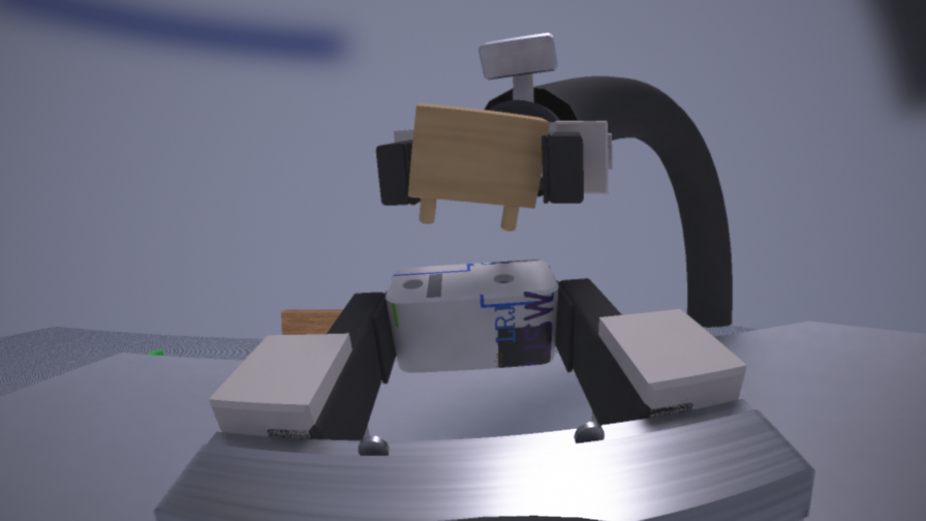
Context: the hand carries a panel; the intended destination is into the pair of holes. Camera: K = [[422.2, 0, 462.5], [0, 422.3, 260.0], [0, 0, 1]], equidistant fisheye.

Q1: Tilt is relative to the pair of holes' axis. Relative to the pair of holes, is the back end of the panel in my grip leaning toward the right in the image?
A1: Yes
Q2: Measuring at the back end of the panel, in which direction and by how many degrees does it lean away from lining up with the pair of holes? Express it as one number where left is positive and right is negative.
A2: -11°
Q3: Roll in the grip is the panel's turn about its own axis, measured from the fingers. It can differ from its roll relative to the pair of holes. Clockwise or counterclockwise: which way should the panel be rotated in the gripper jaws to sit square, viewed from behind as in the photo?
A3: Clockwise
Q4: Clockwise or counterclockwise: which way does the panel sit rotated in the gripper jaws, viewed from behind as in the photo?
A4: Counterclockwise
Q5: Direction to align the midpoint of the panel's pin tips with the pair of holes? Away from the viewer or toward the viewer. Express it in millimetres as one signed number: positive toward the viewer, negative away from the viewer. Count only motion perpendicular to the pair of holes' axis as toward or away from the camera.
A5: 21
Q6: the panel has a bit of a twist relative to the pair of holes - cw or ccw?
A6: ccw
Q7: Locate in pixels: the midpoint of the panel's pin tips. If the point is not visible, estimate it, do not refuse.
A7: (467, 225)
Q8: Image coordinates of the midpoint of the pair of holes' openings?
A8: (458, 281)
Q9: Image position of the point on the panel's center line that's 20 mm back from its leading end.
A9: (474, 169)
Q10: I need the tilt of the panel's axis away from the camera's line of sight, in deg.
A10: 70 degrees
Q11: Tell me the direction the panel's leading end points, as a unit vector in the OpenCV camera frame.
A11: [-0.12, 0.90, 0.42]
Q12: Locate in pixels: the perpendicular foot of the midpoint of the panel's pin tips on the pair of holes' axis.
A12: (455, 249)
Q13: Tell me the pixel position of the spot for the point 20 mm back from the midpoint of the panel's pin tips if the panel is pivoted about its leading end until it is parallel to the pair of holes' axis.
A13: (463, 169)
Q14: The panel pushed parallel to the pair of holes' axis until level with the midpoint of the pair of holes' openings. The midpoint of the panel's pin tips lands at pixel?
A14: (469, 253)
